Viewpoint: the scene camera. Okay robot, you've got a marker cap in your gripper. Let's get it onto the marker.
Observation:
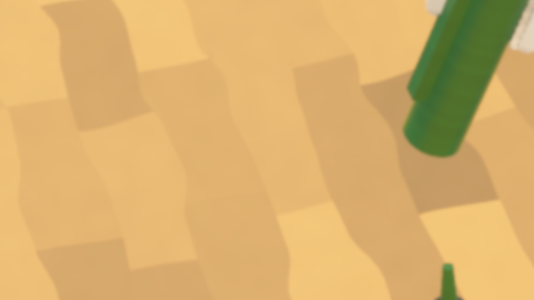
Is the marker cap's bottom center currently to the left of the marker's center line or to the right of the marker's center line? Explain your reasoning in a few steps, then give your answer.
Bottom at (431, 137), marker at (448, 266)
Gap along the axis ≈ 28.7 mm
Pushed straight on, it lands at (435, 271)
Its miss has a component of 12.9 px to the left
Scale that way ≈ 5.85 px/mm
Offset = 12.9 / 5.85 = 2.2 mm
Answer: left
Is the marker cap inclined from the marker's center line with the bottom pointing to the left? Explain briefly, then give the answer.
Bottom at (431, 137)
20 mm back along its center line: (472, 45)
If it were straight, that would be at (428, 35)
The difference has a component of 44.0 px to the right
At about 6.38 px/mm, that's 44.0 / 6.38 = 6.9 mm
Its top leans asin(6.9 / 20) = 20° that way, so its bottom points to the left
Answer: yes
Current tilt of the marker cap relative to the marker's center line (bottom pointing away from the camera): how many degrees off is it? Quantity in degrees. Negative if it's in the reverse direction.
+3
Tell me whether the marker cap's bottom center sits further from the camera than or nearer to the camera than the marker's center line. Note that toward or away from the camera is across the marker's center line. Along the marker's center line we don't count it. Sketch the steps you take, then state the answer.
Bottom at (431, 137), marker at (448, 266)
Gap along the axis ≈ 28.7 mm
Pushed straight on, it lands at (435, 271)
Its miss has a component of 5.0 px nearer to the camera
Scale that way ≈ 3.8 px/mm
Offset = 5.0 / 3.8 = 1.3 mm
Answer: nearer
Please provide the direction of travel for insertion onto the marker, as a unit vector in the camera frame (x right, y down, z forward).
[-0.01, 0.79, 0.61]
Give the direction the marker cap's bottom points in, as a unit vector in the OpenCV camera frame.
[-0.36, 0.72, 0.60]
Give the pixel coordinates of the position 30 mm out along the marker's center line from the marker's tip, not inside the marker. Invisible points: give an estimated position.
(444, 126)
